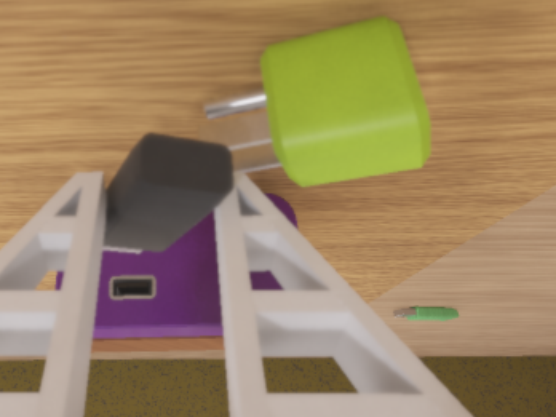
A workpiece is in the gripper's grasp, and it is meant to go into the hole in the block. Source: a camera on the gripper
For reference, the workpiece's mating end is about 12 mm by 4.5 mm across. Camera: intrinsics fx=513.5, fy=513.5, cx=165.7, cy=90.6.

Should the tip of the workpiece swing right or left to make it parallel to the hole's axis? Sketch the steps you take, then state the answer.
Tip at x=117, y=242
30 mm back along its center line: x=154, y=201
If it were straight, that would be at x=102, y=199
The difference has a component of 51.0 px right
At about 4.97 px/mm, that's 51.0 / 4.97 = 10.3 mm
Its back end leans asin(10.3 / 30) = 20° that way, so its tip points left
Final answer: Right

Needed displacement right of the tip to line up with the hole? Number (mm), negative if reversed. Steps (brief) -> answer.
Tip at x=117, y=242, hole at x=132, y=287
Gap along the axis ≈ 40.5 mm
Pushed straight in, it lands at x=130, y=278
Its miss has a component of 2.9 px left
Scale that way ≈ 3.18 px/mm
Offset = 2.9 / 3.18 = 0.9 mm
Final answer: 0.9

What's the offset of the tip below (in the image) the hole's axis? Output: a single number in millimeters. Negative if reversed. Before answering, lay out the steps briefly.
Tip at x=117, y=242, hole at x=132, y=287
Gap along the axis ≈ 40.5 mm
Pushed straight in, it lands at x=130, y=278
Its miss has a component of 8.5 px up in the image
Scale that way ≈ 3.33 px/mm
Offset = 8.5 / 3.33 = 2.6 mm
Final answer: -2.6
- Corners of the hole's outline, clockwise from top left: x=112, y=279, x=152, y=278, x=152, y=295, x=112, y=296
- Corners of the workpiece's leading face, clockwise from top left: x=94, y=230, x=140, y=235, x=140, y=253, x=92, y=249
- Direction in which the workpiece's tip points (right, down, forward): [-0.32, 0.51, 0.80]
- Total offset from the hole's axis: 2.7 mm
